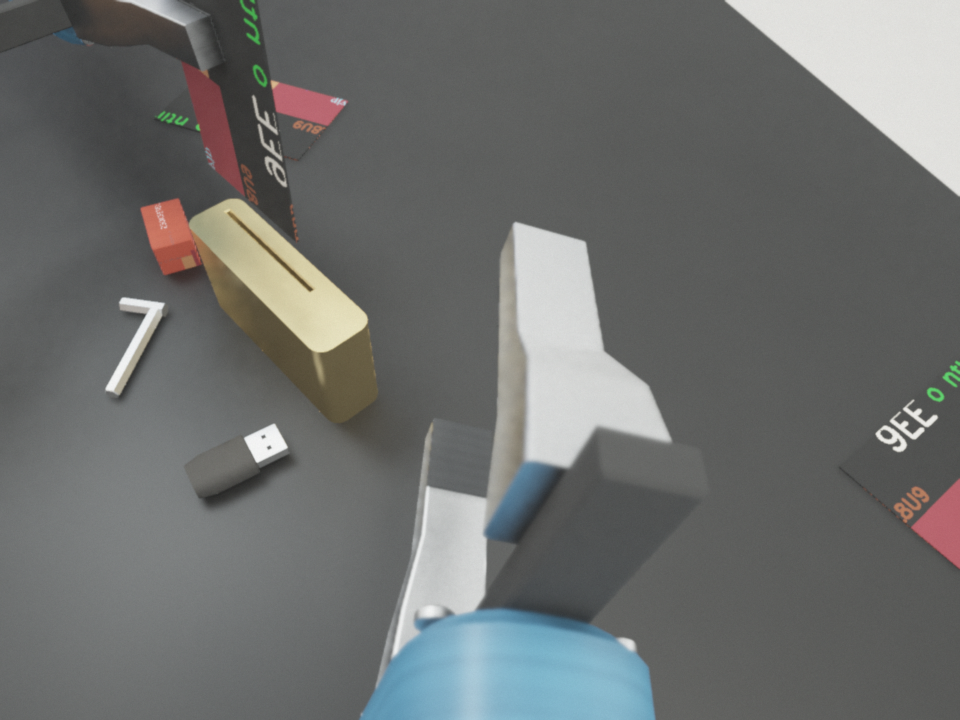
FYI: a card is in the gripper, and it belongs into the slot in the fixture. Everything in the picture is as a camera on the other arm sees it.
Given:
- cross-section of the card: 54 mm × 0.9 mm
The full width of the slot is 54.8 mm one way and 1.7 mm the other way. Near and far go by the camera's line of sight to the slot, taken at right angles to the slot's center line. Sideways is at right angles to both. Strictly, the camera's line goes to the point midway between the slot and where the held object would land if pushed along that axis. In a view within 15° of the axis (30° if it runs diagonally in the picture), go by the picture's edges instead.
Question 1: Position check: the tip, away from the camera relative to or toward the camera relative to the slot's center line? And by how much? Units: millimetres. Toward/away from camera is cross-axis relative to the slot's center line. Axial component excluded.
Away, 3 mm

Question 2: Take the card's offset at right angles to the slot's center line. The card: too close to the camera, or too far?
Too far

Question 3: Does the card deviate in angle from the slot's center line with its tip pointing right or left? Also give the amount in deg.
Left, 2 degrees

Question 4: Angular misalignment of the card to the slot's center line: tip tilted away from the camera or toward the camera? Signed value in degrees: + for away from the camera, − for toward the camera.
-1

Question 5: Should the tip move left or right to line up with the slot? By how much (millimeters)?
Right, 1 mm

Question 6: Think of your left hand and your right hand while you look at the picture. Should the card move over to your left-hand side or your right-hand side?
It should move over to the right-hand side.

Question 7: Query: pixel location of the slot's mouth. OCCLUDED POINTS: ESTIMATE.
[268, 248]

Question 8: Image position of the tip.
[252, 201]

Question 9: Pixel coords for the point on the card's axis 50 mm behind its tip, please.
[222, 69]

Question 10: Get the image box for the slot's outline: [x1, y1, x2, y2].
[226, 210, 312, 290]

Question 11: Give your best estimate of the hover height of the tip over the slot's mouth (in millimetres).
20 mm

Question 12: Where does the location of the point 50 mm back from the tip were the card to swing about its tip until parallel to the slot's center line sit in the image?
[215, 72]

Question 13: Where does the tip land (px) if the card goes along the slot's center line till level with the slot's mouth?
[264, 244]
